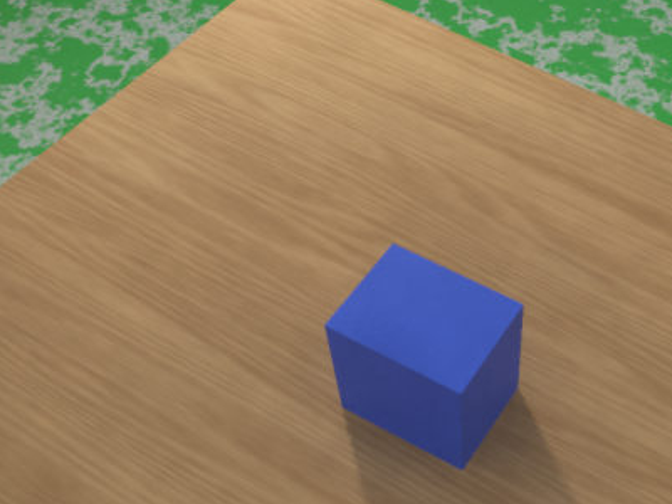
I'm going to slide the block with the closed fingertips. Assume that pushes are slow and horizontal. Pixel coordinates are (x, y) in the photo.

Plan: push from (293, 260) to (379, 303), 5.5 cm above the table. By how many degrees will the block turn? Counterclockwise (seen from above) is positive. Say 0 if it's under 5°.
0
